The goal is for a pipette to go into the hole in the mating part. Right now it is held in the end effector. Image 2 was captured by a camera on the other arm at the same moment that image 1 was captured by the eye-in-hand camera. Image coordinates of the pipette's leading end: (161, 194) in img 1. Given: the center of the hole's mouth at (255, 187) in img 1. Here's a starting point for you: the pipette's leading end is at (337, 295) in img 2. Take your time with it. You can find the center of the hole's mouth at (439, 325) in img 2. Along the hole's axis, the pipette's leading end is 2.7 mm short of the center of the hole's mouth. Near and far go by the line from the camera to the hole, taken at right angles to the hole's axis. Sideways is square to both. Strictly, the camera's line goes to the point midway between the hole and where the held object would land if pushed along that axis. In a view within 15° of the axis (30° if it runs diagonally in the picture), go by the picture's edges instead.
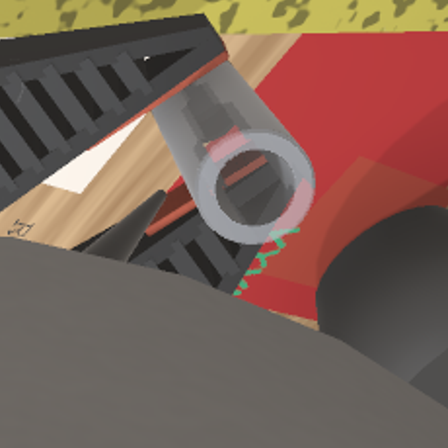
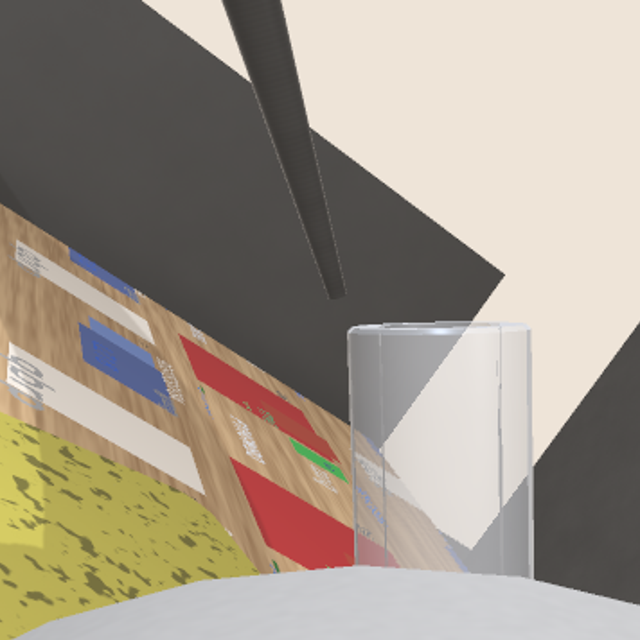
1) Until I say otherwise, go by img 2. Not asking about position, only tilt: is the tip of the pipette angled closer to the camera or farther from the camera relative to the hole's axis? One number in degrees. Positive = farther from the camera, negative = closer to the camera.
16
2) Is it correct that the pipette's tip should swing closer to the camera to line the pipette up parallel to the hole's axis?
Yes
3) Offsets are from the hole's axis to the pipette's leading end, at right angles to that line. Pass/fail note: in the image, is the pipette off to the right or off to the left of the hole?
Off to the left
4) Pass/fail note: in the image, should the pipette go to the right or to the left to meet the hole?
To the right
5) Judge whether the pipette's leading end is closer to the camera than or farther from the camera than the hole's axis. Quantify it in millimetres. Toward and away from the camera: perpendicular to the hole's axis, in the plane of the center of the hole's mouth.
Closer, 9 mm
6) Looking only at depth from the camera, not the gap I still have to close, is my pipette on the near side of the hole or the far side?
It's on the near side.
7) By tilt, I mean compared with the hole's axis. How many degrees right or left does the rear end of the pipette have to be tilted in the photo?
13° right.
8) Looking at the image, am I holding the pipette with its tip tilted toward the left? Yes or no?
No
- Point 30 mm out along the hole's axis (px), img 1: (308, 269)
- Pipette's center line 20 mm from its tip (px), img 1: (116, 245)
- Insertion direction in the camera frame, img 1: [0.03, -0.26, 0.96]
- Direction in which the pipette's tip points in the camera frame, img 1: [0.38, -0.26, 0.89]
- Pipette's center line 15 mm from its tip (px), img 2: (279, 94)
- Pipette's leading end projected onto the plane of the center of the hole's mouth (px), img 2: (338, 332)
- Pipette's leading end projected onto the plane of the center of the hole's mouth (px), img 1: (158, 188)
